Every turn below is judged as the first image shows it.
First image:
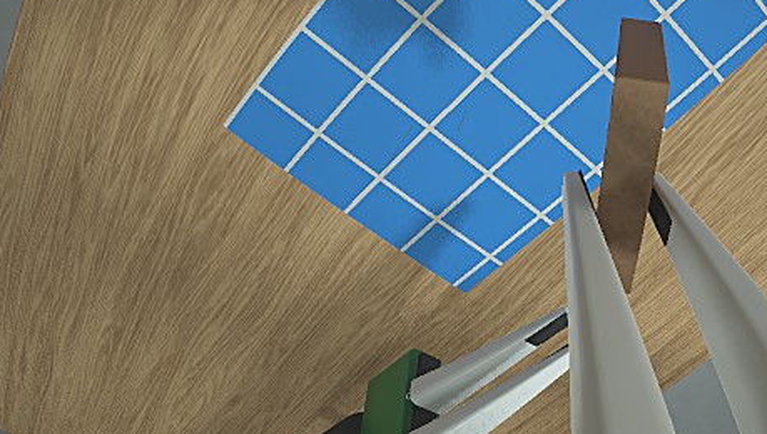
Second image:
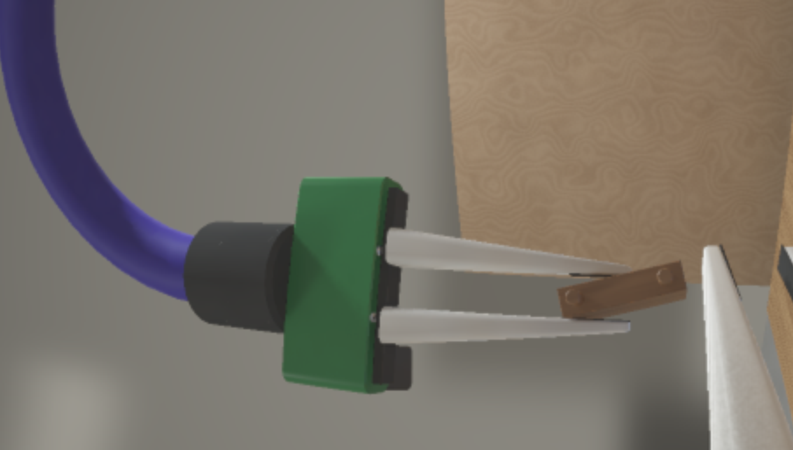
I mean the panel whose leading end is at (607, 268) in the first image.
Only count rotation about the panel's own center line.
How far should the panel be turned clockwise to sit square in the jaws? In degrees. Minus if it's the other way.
-15
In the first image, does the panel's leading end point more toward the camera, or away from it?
Away
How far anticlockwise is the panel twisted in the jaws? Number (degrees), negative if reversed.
-15
